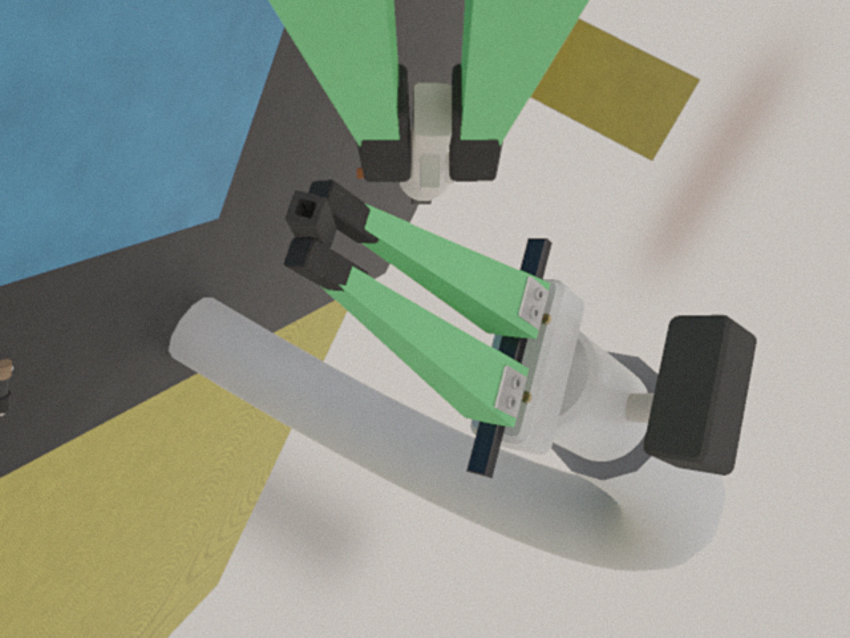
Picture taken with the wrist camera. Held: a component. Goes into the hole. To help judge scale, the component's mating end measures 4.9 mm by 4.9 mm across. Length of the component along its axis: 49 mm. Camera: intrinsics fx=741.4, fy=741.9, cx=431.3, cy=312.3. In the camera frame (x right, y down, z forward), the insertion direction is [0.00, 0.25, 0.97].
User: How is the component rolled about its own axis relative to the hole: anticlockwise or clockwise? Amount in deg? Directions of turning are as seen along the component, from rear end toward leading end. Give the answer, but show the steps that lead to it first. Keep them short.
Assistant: Across its leading end, its midline runs from [411, 195] to [431, 195]
Matched to the hole, that would run from [411, 192] to [431, 198]
So it's rolled about 16° anticlockwise
Answer: anticlockwise, 16°
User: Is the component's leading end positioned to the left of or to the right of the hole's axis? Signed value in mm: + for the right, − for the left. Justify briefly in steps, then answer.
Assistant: Leading end at [421, 195], hole at [305, 208]
Gap along the axis ≈ 29.8 mm
Pushed straight in, it lands at [423, 238]
Its miss has a component of 106.6 px to the right
Scale that way ≈ 3.6 px/mm
Offset = 106.6 / 3.6 = 29.6 mm
Answer: 29.6
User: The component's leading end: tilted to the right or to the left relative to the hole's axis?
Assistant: left
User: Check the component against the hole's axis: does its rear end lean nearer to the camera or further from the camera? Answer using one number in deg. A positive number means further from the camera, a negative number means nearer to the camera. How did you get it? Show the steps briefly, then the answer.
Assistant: If it were straight, the component would be seen about 23° from end-on
It's seen about 17° from end-on
Its rear end leans 23 - 17 = 6° nearer to the camera, so its leading end points further from the camera
Answer: -6
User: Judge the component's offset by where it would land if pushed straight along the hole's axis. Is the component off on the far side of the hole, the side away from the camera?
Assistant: No
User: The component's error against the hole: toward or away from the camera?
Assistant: Toward
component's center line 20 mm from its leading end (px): [425, 166]
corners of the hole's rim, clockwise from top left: [299, 197], [317, 202], [311, 219], [293, 214]
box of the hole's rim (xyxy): [293, 197, 317, 219]
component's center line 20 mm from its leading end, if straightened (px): [419, 157]
